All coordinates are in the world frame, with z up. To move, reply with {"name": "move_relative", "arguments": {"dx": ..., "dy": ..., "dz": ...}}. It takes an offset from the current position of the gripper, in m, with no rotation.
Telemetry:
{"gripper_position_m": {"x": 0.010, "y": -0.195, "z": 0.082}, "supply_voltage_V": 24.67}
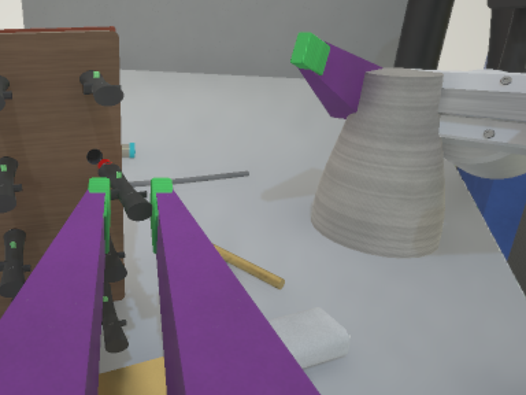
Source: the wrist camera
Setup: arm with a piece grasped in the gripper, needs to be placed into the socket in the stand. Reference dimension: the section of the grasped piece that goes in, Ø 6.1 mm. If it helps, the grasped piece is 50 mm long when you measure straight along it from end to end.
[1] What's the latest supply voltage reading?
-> 24.67 V

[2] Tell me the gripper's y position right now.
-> -0.195 m
